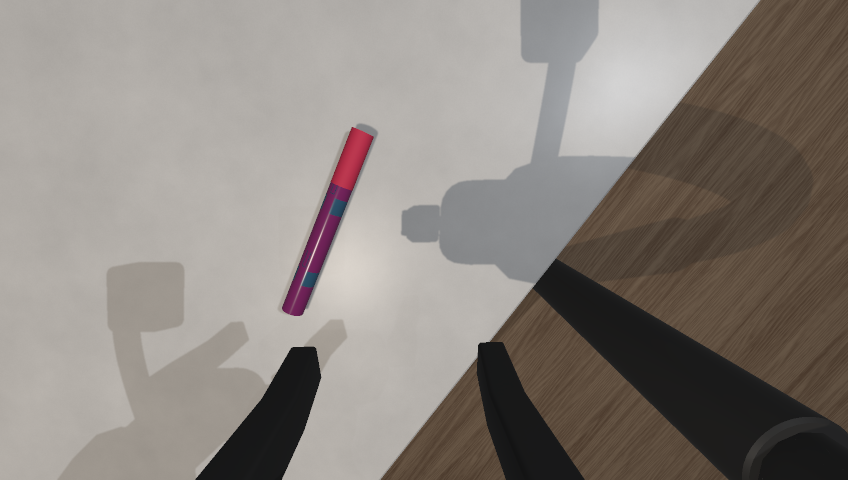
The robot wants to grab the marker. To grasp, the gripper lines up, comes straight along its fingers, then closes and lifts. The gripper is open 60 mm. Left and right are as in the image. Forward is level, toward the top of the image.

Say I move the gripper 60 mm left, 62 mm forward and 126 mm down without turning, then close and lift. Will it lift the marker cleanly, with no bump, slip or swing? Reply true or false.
false

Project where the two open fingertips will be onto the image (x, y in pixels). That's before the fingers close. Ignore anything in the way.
[277, 188] and [364, 186]

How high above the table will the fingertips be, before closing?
15 mm
